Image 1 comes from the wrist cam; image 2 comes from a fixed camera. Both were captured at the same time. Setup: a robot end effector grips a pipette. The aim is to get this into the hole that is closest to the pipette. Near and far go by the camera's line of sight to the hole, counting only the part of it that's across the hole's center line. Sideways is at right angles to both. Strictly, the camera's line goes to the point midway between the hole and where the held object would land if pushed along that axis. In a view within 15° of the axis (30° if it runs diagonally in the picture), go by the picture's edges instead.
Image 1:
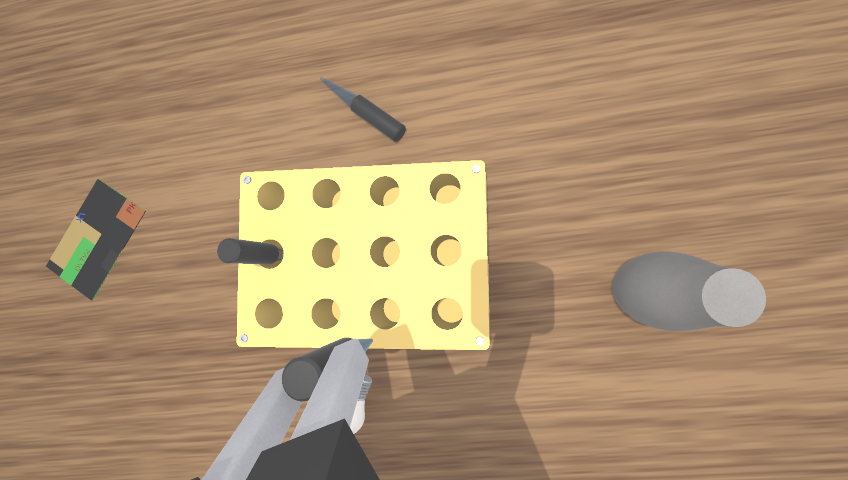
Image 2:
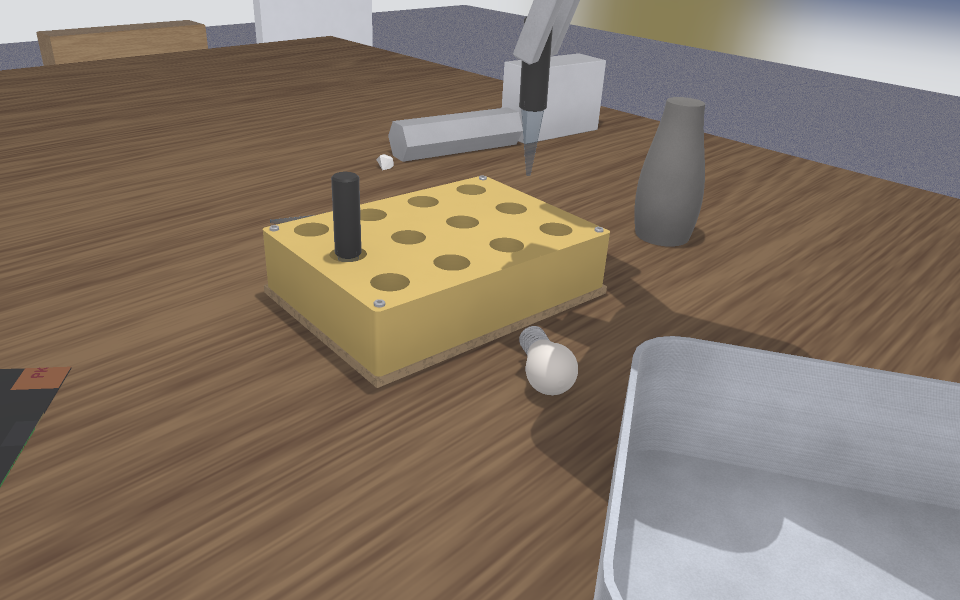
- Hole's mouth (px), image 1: [385, 313]
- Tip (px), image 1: [370, 340]
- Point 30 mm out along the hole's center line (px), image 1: [371, 319]
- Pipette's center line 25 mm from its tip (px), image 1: [355, 349]
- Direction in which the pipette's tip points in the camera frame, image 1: [0.14, 0.09, 0.99]
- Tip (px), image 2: [528, 175]
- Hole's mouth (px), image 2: [506, 244]
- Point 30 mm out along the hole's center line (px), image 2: [510, 193]
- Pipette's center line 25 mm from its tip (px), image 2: [531, 127]
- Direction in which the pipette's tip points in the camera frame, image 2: [-0.04, 0.88, 0.47]
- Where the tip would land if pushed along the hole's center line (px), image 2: [522, 249]
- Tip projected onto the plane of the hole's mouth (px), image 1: [390, 328]
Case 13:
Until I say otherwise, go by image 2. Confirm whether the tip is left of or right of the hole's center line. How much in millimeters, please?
9 mm right
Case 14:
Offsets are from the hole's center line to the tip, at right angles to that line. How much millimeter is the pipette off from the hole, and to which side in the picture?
9 mm to the right
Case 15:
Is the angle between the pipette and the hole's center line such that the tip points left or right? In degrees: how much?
0.9° right
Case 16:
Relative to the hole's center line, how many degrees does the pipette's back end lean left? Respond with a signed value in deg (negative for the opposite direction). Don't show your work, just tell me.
0.9
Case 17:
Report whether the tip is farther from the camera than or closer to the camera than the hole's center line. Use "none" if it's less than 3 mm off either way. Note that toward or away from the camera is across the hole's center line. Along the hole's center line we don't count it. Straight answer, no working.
Closer
